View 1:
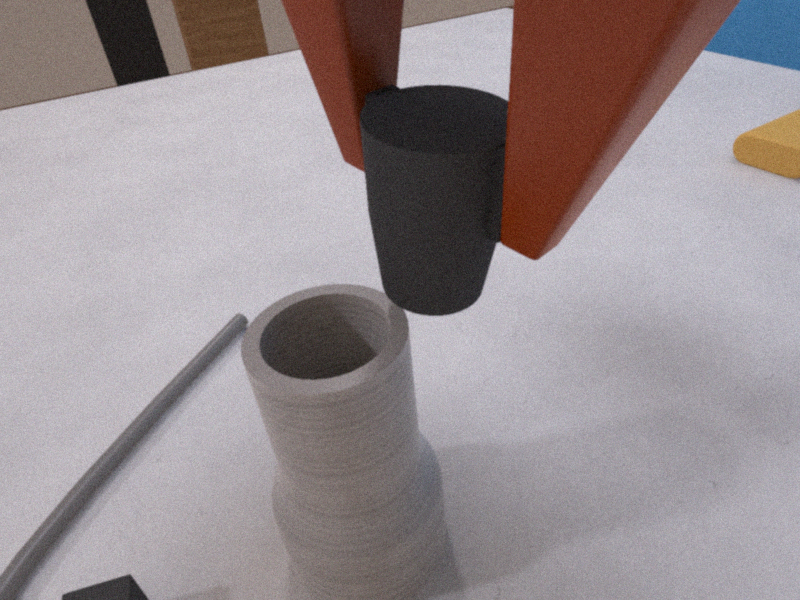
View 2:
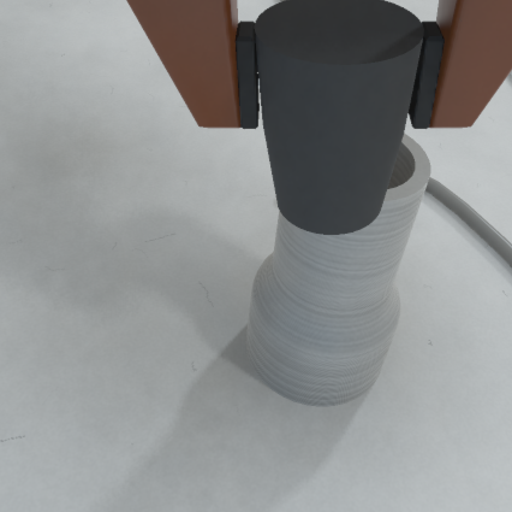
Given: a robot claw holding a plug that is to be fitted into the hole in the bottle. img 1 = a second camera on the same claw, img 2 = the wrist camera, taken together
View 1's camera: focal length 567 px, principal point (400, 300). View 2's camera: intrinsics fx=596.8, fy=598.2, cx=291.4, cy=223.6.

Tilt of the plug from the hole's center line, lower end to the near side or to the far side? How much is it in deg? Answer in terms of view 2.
Far side, 1 deg
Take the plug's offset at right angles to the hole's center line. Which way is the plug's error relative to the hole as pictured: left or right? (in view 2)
Left
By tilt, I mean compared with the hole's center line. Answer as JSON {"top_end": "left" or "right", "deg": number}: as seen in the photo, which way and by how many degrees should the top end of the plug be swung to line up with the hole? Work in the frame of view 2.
{"top_end": "right", "deg": 7}
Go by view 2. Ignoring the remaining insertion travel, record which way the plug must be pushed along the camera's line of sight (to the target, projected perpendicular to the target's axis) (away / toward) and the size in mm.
Away, 19.7 mm
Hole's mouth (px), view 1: (325, 332)
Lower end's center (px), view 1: (432, 281)
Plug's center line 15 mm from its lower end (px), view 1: (436, 207)
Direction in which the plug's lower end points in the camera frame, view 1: [0.00, 0.75, 0.67]
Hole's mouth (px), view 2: (359, 154)
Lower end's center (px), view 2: (329, 199)
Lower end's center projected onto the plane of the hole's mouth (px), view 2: (326, 214)
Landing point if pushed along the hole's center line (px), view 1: (433, 297)
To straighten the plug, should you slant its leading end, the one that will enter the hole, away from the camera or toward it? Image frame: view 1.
toward
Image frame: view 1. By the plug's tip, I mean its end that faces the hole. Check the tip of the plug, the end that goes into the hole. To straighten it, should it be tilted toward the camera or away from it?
Toward the camera
